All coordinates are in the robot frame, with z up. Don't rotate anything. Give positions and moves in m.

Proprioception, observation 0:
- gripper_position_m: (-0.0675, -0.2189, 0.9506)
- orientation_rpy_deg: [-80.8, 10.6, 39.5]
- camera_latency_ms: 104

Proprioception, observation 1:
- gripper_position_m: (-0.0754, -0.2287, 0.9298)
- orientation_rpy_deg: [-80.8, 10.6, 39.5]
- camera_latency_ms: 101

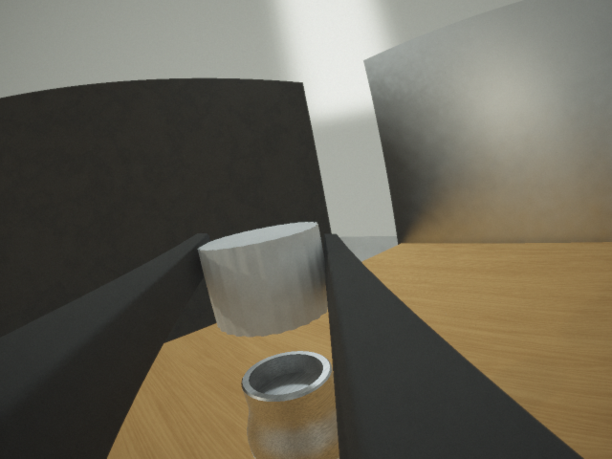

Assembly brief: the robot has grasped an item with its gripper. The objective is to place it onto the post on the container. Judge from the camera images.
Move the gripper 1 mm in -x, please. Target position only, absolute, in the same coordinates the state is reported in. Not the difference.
(-0.0764, -0.2287, 0.9298)
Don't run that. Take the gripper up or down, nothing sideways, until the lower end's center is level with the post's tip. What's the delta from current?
(0.0000, 0.0000, -0.0289)
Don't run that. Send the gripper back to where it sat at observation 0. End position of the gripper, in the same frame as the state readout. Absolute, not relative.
(-0.0675, -0.2189, 0.9506)
